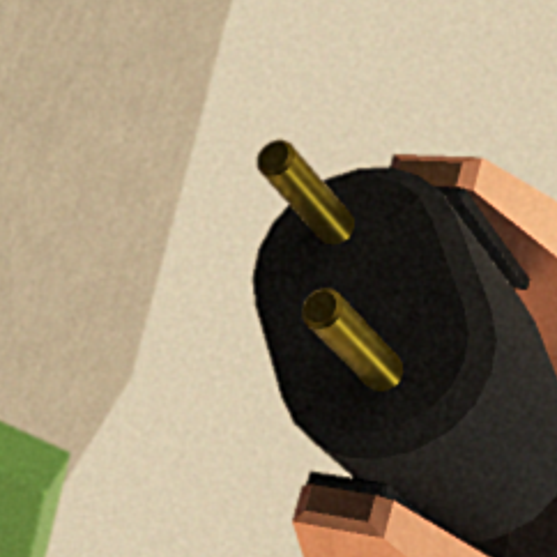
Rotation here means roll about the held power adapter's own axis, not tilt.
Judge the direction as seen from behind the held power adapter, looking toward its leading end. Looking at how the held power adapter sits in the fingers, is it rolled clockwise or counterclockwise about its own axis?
Clockwise
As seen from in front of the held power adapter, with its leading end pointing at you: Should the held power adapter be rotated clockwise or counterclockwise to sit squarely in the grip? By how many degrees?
Clockwise, 31.4°
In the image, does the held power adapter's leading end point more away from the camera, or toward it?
Toward
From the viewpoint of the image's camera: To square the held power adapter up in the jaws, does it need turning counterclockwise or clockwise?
Clockwise
